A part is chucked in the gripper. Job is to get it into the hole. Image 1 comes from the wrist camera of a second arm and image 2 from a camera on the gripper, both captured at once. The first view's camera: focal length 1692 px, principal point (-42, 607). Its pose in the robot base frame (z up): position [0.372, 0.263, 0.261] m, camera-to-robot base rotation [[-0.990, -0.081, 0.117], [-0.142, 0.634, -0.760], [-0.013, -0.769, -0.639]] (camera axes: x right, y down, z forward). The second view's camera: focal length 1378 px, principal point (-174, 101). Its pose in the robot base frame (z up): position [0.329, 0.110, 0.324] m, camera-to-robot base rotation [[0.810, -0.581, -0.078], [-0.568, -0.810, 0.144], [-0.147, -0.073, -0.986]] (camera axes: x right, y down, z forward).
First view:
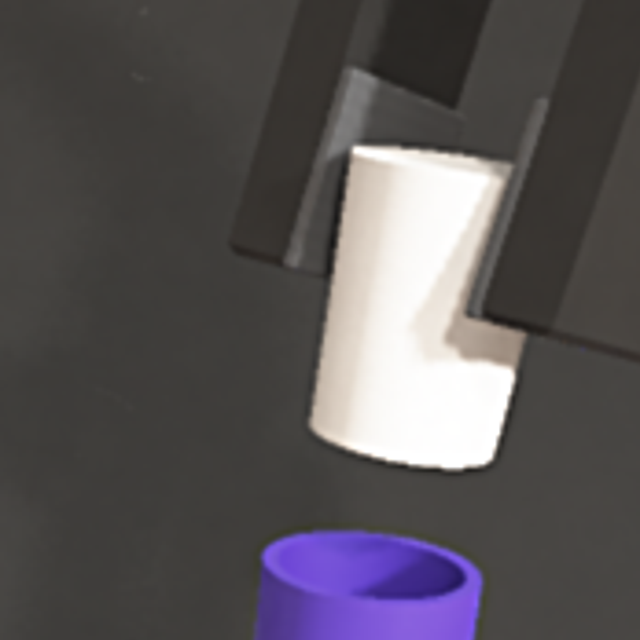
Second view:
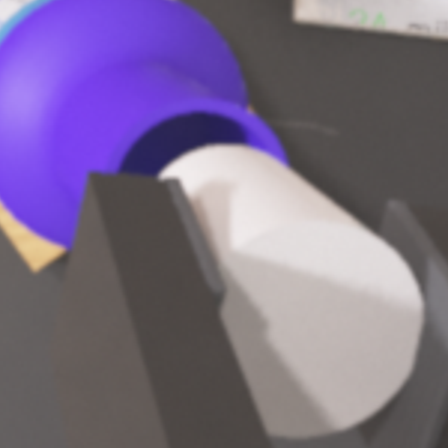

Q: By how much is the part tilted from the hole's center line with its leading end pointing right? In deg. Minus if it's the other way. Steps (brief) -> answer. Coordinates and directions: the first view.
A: Leading end at (400, 438)
30 mm back along its center line: (456, 177)
If it were straight, that would be at (435, 175)
The difference has a component of 21.6 px right
At about 9.42 px/mm, that's 21.6 / 9.42 = 2.3 mm
Its tail end leans asin(2.3 / 30) = 4° that way, so its leading end points left
So: -4
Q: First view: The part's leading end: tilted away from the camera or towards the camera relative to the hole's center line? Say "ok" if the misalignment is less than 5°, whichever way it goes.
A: ok
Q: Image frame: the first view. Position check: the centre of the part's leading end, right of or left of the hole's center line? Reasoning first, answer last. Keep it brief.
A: Leading end at (400, 438), hole at (370, 566)
Gap along the axis ≈ 16.3 mm
Pushed straight in, it lands at (382, 569)
Its miss has a component of 12.0 px right
Scale that way ≈ 8.57 px/mm
Offset = 12.0 / 8.57 = 1.4 mm
So: right
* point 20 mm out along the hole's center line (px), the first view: (392, 405)
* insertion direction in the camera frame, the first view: [-0.03, 0.93, 0.37]
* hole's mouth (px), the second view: (195, 192)
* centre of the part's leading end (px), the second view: (223, 227)
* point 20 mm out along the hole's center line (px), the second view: (245, 234)
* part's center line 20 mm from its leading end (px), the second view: (272, 288)
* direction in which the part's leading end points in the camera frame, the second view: [0.02, -0.24, 0.97]
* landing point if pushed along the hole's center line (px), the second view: (184, 193)
